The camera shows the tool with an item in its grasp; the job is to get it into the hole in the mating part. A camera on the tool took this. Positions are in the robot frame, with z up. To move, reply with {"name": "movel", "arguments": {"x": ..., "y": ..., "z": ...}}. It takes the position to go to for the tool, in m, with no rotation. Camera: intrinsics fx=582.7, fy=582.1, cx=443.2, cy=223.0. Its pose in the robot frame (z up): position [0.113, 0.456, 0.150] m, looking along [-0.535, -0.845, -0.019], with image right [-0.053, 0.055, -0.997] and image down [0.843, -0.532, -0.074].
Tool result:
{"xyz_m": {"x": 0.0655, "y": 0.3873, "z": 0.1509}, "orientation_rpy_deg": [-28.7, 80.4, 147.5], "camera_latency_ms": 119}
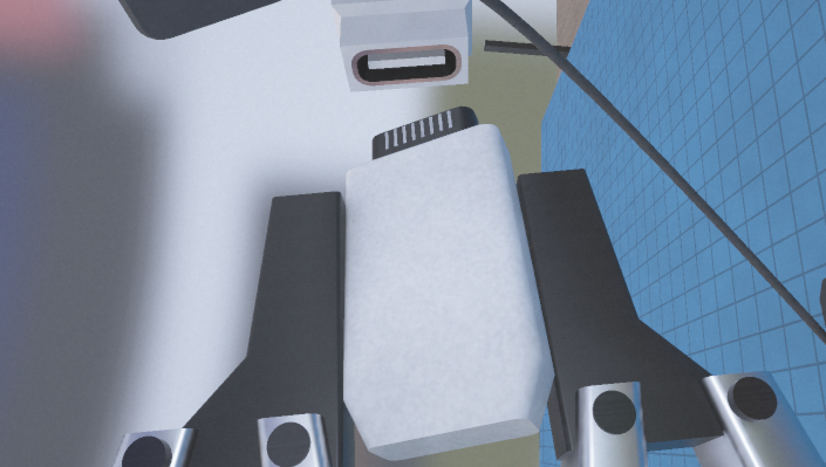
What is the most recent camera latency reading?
119 ms
